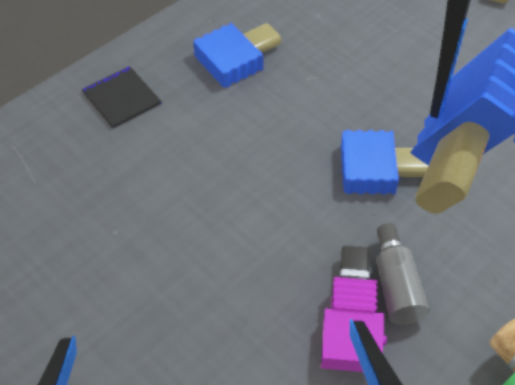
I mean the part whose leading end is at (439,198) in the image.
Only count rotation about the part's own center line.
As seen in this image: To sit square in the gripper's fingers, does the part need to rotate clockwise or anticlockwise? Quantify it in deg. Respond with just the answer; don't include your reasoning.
24.7° anticlockwise

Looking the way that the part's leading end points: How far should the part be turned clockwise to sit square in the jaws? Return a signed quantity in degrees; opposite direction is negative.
24.7

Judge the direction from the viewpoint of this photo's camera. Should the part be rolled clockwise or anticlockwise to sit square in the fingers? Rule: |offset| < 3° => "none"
anticlockwise
